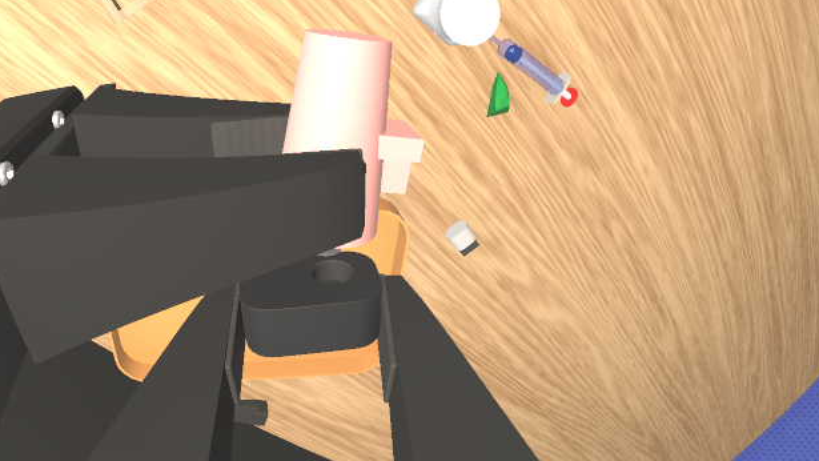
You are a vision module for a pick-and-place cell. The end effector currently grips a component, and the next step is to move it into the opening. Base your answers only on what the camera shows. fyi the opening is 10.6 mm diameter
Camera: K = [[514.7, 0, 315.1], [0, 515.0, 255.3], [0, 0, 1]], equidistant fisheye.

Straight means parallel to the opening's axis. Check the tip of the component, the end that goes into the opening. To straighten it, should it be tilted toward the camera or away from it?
Away from it

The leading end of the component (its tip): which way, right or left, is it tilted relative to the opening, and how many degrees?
Left, 8°

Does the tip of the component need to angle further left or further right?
Further right

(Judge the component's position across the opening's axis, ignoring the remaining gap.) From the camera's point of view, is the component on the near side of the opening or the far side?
The near side.

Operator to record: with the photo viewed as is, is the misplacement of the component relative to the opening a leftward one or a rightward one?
Leftward

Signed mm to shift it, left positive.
-2.7 mm
